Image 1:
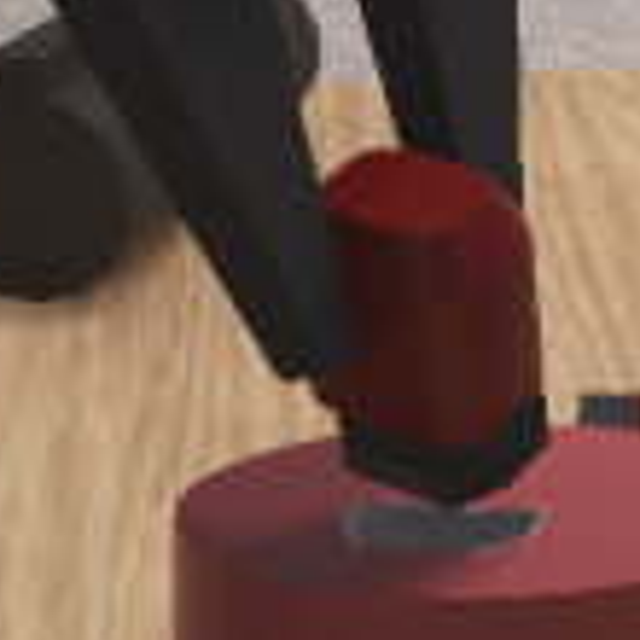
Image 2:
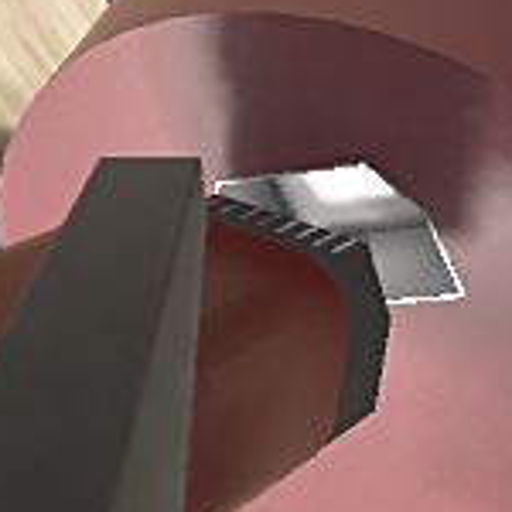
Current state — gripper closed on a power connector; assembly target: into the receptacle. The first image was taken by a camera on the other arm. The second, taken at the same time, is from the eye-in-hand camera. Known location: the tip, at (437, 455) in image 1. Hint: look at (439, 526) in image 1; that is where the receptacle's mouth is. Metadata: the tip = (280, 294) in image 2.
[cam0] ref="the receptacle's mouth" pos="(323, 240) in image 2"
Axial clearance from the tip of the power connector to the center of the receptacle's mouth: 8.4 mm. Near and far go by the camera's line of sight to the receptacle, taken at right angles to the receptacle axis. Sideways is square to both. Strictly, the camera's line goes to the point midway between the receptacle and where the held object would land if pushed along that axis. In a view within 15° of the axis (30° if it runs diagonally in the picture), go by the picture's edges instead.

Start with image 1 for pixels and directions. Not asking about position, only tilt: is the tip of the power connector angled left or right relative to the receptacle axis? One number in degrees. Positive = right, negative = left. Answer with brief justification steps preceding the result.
Tip at (437, 455)
30 mm back along its center line: (408, 229)
If it were straight, that would be at (441, 183)
The difference has a component of 31.1 px left
At about 9.78 px/mm, that's 31.1 / 9.78 = 3.2 mm
Its rear end leans asin(3.2 / 30) = 6° that way, so its tip points right
So: 6

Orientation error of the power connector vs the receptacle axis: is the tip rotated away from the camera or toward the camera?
Away

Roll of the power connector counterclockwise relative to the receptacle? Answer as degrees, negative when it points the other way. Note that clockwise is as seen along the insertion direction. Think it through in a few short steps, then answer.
Across its tip, its midline runs from (361, 428) to (515, 481)
Matched to the receptacle, that would run from (345, 452) to (529, 457)
So it's rolled about 23° clockwise
So: -23

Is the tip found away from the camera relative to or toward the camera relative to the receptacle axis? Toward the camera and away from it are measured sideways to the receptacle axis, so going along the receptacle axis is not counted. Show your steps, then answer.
Image 1: tip at (437, 455), receptacle at (439, 526)
Image 2: tip at (280, 294), receptacle at (323, 240)
Let g be the gap along the axis, d the offset away from image 1's camera, and s the offset to the right in image 1
s ≈ -0.3 mm
In image 1 it looks 7.7 mm out along the axis: 0.95 g + 0.3 d = 7.7
In image 2 it looks -0.9 mm across the axis (right is positive): 0.86 d - 0.51 s = -0.9
Solving: g = 8.5 mm, d = -1.2 mm
So: Toward
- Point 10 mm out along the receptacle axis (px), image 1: (440, 437)
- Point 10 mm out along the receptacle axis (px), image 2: (279, 319)
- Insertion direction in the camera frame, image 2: [0.35, -0.66, 0.67]
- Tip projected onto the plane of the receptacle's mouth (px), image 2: (318, 229)
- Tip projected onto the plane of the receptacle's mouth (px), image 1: (436, 529)
